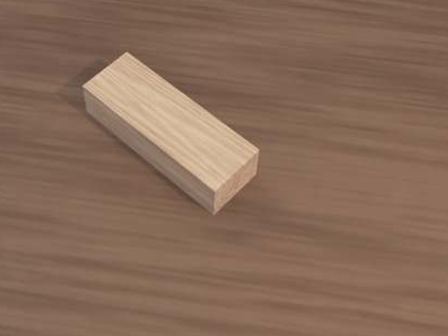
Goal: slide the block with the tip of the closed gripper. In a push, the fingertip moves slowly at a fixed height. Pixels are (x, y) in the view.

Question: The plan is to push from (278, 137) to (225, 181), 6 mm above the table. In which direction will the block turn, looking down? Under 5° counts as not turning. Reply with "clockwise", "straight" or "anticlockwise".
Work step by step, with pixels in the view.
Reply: In the view, it goes mostly left.
The center of mass is at (168, 129). Projected to the push's height, it's at (168, 135).
The push's line passes below the center of mass.
Pushing left, below the center of mass, turns it clockwise.
Answer: clockwise
